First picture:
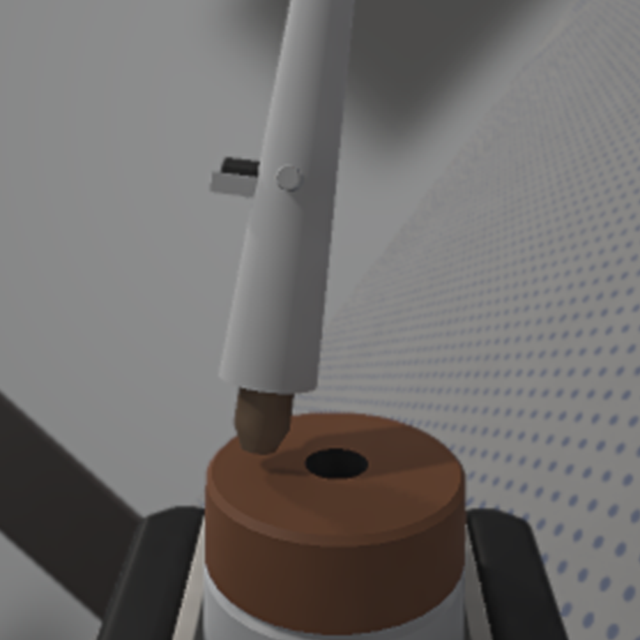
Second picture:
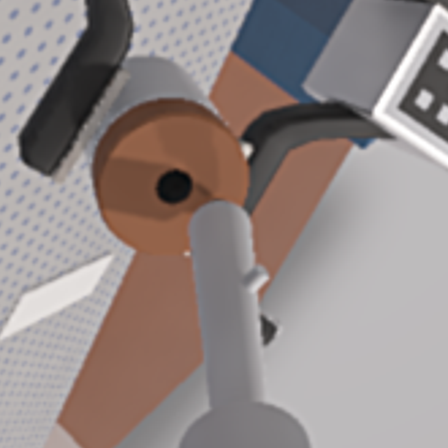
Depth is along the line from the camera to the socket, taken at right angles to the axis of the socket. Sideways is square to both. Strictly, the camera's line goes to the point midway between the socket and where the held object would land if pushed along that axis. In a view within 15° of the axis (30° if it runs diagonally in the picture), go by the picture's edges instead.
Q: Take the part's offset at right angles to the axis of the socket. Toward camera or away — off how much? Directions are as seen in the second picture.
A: 4 mm away from the camera.
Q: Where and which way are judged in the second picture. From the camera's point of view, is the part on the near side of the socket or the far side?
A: The far side.
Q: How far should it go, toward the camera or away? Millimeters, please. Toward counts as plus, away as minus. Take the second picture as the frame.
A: +4 mm
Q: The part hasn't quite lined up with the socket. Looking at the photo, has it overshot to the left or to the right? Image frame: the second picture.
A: It has overshot to the right.
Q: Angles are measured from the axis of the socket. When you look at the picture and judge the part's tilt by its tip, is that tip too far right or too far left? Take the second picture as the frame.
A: The tip is too far right.
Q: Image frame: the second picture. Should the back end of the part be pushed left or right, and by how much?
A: Right, 11°
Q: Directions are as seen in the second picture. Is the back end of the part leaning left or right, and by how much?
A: Left, 11°
